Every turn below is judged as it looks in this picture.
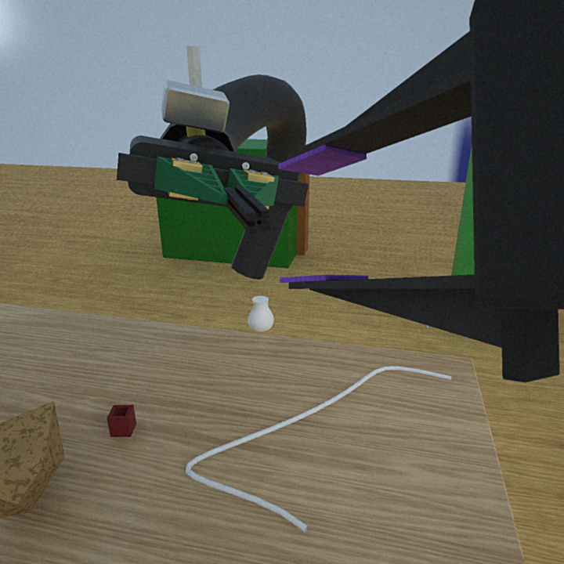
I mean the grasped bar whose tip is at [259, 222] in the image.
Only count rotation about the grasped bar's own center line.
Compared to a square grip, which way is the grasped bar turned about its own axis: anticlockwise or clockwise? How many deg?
17 deg anticlockwise

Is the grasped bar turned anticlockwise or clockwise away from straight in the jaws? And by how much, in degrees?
17 deg anticlockwise

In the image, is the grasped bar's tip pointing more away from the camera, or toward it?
Toward
